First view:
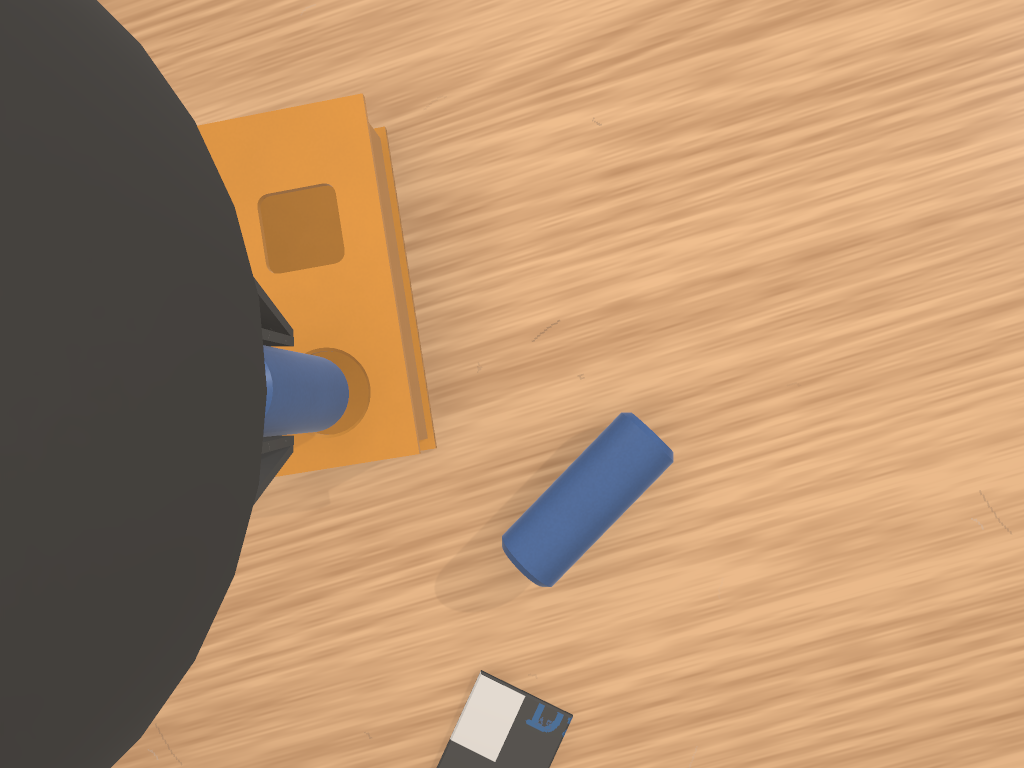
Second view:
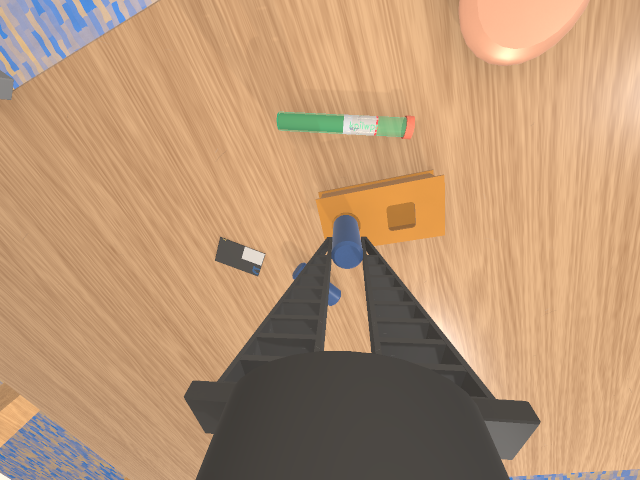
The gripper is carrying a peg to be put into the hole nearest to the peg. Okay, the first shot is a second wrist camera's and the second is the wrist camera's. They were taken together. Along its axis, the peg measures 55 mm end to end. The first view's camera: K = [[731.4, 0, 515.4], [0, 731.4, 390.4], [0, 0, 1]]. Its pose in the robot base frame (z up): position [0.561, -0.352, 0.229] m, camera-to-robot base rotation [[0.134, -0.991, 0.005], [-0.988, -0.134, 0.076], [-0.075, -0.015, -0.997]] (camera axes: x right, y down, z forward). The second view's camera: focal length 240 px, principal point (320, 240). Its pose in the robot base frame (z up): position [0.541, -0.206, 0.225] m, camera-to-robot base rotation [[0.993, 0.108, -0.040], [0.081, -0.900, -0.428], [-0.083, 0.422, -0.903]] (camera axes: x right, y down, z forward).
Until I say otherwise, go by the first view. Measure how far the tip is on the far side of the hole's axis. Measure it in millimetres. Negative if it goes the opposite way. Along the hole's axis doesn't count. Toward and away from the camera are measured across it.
+2.1
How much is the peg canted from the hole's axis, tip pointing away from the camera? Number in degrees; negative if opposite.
0
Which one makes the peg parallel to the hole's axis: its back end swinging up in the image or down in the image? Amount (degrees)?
0 deg
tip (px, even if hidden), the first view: (314, 394)
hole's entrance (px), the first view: (326, 392)
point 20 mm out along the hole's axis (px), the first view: (300, 391)
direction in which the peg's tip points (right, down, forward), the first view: [0.08, 0.02, 1.00]
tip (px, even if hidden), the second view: (345, 225)
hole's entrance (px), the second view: (346, 226)
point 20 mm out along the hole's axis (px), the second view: (346, 235)
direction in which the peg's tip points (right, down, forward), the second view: [0.08, -0.42, 0.90]
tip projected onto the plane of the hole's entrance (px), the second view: (345, 224)
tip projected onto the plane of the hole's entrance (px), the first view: (318, 394)
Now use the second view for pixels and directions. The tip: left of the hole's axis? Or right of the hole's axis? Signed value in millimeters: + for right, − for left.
-0.4
